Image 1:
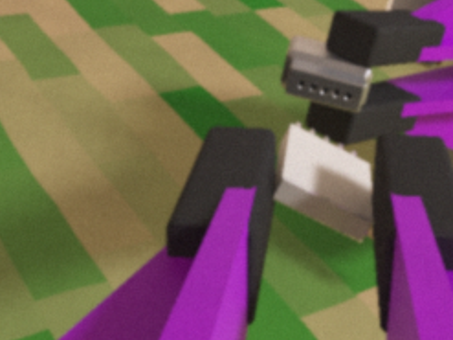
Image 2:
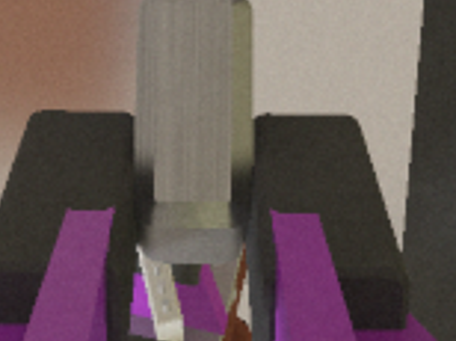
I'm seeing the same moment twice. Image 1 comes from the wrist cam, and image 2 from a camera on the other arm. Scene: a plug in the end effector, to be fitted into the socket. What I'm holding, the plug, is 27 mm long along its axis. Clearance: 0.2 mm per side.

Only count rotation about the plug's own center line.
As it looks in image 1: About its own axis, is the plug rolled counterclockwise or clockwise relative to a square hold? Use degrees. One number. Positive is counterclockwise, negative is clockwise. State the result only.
-25.9

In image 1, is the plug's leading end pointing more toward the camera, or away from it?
Away
